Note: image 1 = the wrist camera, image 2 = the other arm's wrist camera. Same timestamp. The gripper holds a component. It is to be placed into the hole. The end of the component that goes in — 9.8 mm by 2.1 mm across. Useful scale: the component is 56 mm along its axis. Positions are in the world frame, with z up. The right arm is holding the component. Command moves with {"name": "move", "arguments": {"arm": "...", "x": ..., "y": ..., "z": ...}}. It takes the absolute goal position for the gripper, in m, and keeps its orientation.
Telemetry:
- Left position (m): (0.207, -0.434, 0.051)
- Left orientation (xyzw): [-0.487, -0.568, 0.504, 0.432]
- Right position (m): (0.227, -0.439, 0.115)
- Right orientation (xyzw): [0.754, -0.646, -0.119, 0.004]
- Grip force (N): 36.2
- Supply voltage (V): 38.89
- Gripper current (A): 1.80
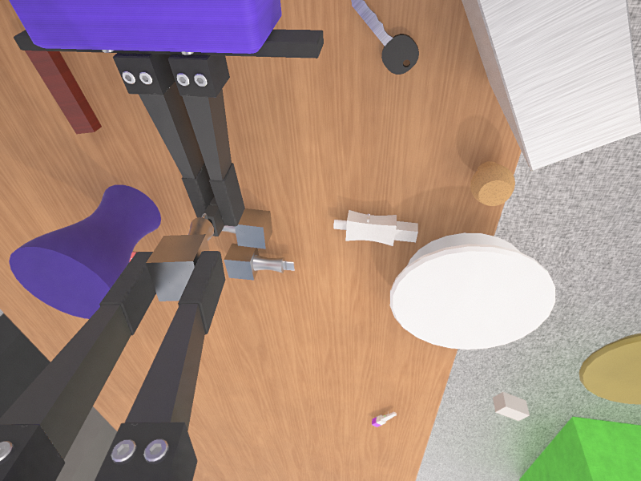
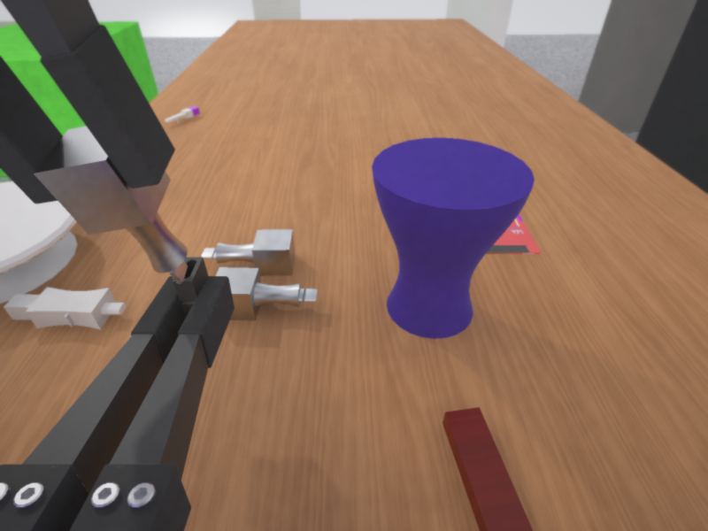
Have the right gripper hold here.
{"name": "move", "arguments": {"arm": "right", "x": 0.227, "y": -0.439, "z": 0.115}}
